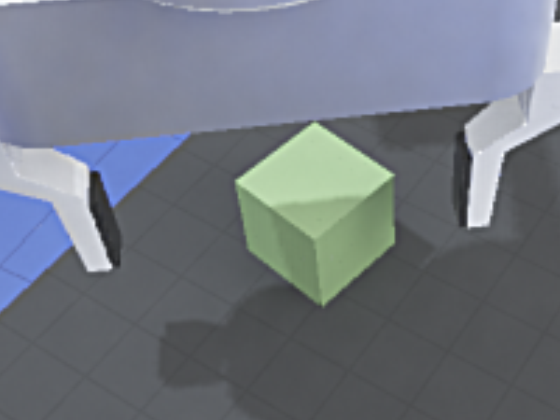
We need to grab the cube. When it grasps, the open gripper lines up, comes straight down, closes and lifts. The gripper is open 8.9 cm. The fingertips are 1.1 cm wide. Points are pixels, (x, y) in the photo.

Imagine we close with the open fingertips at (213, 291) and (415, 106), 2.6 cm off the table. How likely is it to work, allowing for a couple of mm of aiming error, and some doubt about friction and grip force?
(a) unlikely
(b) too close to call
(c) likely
c
